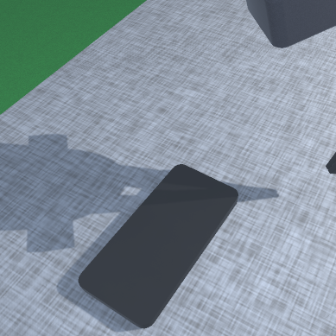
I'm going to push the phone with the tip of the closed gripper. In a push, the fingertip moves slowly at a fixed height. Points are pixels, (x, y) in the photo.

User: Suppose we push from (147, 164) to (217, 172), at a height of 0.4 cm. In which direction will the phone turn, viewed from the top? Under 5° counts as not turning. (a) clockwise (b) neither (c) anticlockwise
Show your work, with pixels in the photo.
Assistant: In the photo, it goes mostly right.
The center of mass is at (164, 235).
The push's line passes above the center of mass.
Pushing right, above the center of mass, turns it clockwise.
Answer: a
